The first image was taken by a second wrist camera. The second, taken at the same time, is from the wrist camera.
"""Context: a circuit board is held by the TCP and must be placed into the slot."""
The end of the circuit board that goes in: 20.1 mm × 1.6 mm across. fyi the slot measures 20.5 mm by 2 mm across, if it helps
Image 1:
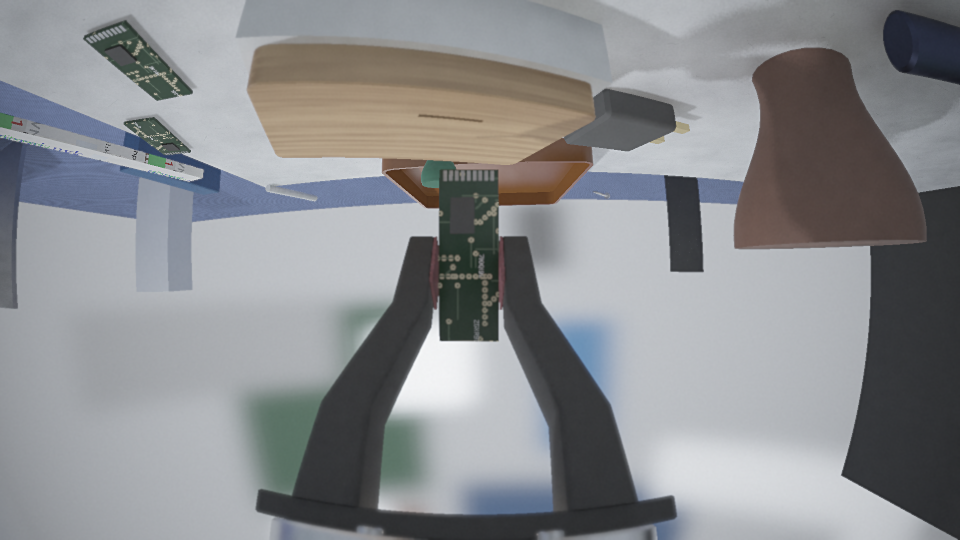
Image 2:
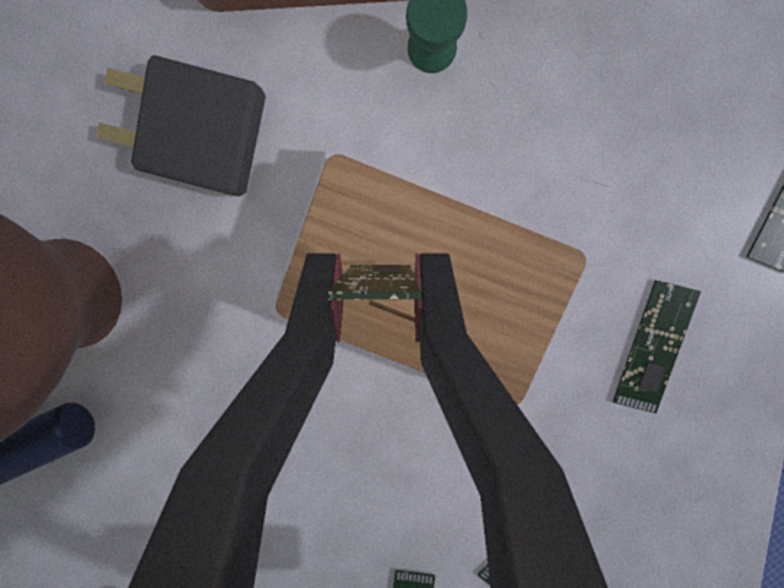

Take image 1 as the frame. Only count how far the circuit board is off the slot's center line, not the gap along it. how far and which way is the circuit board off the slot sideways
5 mm right
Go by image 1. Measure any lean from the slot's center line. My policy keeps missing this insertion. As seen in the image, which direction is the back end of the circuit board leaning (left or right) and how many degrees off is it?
Left, 2 degrees
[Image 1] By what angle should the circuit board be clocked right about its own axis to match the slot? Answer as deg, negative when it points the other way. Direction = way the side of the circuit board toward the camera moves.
+21
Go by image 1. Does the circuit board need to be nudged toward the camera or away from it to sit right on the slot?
Toward it
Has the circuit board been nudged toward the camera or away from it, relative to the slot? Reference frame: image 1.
Away from it
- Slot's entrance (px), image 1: (451, 118)
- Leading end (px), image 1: (468, 169)
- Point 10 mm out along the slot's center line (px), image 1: (452, 148)
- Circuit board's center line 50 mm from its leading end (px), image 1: (468, 317)
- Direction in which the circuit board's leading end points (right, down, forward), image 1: [0.00, -1.00, 0.01]
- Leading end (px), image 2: (380, 266)
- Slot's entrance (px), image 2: (394, 312)
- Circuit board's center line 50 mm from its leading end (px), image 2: (375, 289)
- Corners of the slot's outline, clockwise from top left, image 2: (370, 299), (421, 319), (419, 324), (368, 304)
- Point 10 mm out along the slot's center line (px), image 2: (394, 317)
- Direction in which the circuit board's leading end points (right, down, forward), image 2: [0.00, -0.17, 0.99]
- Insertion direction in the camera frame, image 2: [0.03, -0.15, 0.99]
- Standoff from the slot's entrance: 12 mm
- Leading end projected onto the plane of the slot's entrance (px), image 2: (382, 263)
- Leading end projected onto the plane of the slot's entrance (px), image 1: (467, 137)
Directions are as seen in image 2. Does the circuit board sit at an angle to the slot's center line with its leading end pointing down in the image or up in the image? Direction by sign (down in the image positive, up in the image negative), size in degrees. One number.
-1
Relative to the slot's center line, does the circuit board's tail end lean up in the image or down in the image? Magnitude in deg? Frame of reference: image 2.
Down, 1 deg
